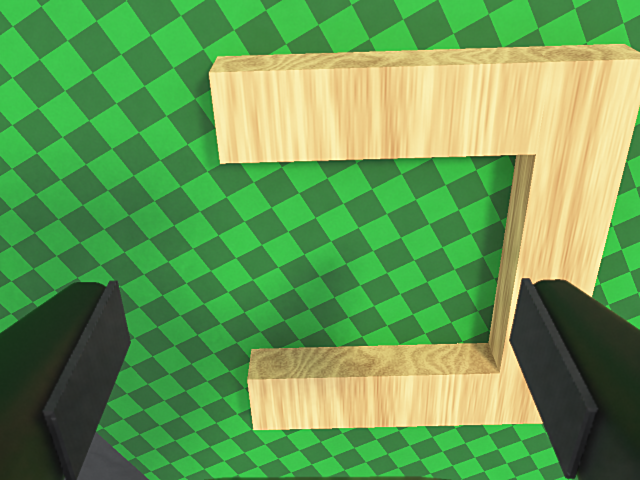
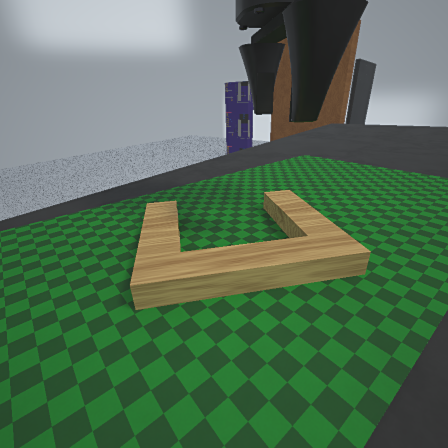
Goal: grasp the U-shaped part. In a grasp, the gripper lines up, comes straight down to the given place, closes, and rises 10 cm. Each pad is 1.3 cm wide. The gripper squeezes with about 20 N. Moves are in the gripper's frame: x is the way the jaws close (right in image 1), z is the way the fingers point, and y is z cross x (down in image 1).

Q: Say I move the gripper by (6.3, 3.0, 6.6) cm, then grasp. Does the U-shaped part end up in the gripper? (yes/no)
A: yes

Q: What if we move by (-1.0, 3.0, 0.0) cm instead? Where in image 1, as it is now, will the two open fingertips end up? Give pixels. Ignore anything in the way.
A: (98, 439) and (434, 437)

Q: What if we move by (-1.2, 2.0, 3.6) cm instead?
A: (131, 284) and (404, 282)

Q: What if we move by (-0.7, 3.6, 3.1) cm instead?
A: (156, 351) and (421, 349)

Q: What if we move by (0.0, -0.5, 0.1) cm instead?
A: (121, 280) and (517, 278)
